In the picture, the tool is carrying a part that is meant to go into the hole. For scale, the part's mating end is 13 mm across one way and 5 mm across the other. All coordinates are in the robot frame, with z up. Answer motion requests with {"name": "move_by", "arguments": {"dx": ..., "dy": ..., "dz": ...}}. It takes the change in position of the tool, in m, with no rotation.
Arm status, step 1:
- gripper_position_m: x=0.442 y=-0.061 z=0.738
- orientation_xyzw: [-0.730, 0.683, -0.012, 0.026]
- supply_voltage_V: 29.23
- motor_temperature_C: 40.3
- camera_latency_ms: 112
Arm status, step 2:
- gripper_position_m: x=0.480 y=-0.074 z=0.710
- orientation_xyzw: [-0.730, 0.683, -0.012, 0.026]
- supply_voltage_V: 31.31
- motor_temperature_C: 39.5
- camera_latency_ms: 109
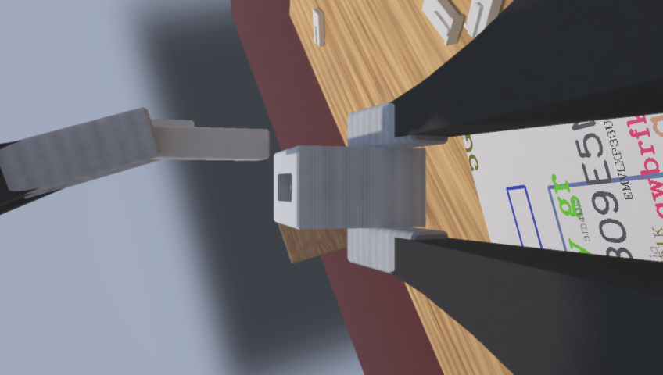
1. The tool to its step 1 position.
{"name": "move_by", "arguments": {"dx": -0.038, "dy": 0.013, "dz": 0.028}}

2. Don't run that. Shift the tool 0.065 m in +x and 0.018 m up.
{"name": "move_by", "arguments": {"dx": 0.065, "dy": 0.000, "dz": 0.018}}
